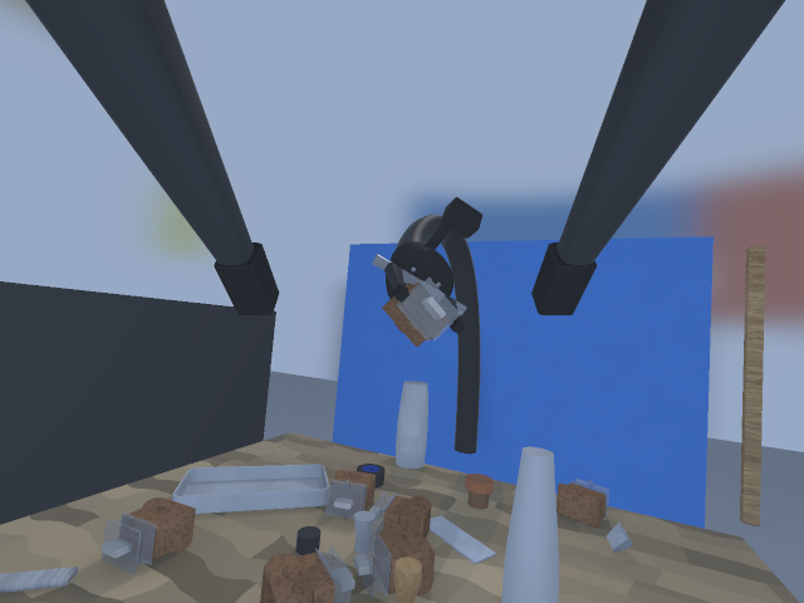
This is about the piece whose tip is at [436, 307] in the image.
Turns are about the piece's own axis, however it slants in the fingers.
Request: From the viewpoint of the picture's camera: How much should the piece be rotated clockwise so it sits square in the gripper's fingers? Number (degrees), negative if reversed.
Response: -21

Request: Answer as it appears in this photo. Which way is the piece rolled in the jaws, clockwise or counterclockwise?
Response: clockwise
